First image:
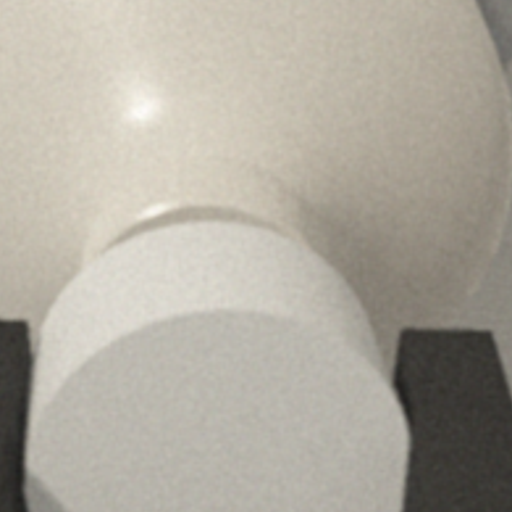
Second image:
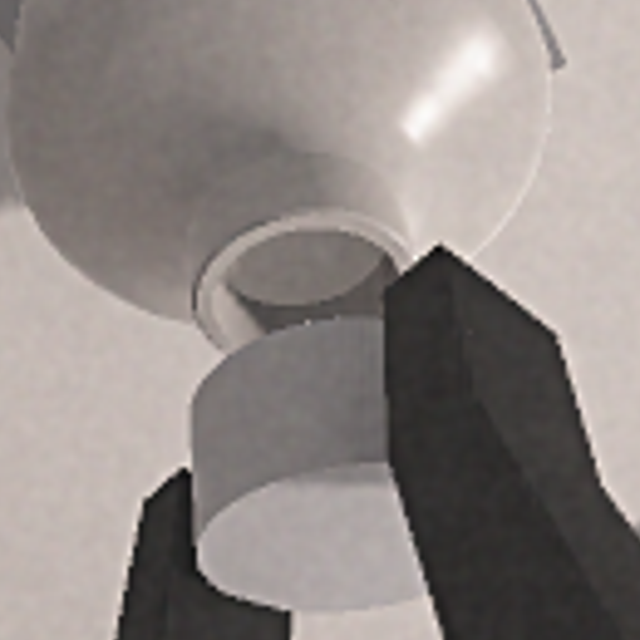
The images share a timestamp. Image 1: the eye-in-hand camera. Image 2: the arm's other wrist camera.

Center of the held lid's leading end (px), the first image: [205, 381]
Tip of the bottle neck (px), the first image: [204, 319]
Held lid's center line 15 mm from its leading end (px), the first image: [218, 470]
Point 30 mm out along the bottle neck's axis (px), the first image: [199, 496]
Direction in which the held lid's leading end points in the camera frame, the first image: [-0.09, -0.55, 0.83]
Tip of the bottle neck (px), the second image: [308, 299]
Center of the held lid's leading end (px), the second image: [338, 408]
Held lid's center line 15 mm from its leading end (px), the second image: [353, 529]
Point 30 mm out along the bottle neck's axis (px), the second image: [341, 510]
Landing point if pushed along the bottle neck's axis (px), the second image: [322, 308]
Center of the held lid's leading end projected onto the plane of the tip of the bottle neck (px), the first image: [207, 299]
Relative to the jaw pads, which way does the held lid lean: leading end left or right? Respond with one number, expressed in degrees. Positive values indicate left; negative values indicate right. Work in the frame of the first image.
5
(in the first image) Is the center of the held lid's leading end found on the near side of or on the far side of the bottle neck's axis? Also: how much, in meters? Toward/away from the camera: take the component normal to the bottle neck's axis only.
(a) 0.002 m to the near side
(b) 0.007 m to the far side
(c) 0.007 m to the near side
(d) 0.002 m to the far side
a
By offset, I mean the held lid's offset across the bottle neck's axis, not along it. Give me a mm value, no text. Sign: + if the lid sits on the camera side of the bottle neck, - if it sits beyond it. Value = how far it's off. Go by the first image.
2
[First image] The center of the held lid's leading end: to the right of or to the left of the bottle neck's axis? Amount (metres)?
0.000 m
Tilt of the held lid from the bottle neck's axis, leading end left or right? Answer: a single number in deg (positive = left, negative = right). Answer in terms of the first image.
5
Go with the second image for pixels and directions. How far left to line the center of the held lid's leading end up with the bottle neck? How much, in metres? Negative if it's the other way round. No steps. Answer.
0.001
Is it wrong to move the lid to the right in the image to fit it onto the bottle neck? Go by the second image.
Yes
